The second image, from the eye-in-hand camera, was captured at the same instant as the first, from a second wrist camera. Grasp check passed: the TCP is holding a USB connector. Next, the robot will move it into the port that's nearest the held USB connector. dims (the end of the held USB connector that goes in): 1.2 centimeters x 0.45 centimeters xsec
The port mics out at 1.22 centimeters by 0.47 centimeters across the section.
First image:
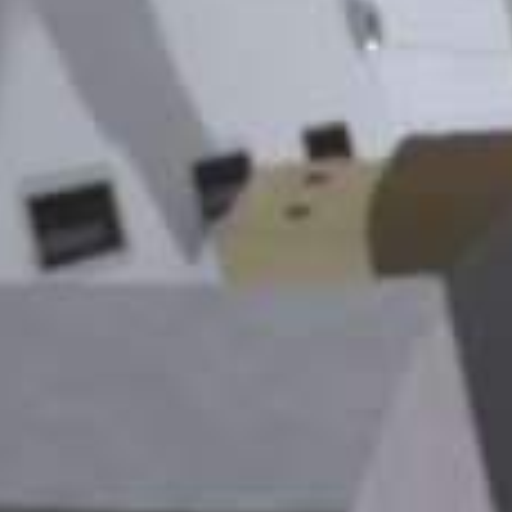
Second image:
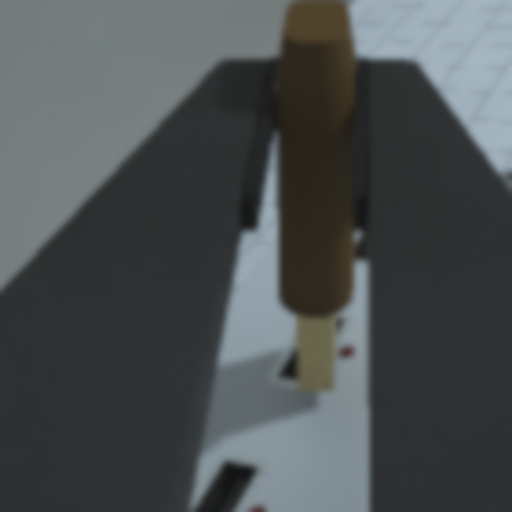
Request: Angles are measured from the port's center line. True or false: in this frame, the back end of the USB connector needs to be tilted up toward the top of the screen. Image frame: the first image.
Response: True
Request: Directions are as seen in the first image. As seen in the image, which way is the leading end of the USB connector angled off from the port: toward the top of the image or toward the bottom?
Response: top
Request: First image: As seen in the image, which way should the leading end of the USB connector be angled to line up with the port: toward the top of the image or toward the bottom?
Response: bottom
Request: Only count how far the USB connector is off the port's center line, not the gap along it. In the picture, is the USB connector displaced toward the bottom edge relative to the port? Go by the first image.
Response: Yes
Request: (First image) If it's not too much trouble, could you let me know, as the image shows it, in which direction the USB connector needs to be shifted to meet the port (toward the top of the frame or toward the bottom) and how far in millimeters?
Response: Toward the top of the frame, 3.1 mm
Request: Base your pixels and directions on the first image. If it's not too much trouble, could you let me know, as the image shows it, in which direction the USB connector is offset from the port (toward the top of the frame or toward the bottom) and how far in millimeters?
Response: Toward the bottom of the frame, 3.1 mm
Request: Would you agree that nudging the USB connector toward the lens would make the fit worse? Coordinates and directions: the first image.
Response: Yes
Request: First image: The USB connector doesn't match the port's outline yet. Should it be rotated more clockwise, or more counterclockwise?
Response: It should be rotated more clockwise.
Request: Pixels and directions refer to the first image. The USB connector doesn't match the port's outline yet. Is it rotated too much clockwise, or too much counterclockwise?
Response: It's rotated too much counterclockwise.
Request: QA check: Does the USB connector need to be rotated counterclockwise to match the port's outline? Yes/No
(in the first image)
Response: No
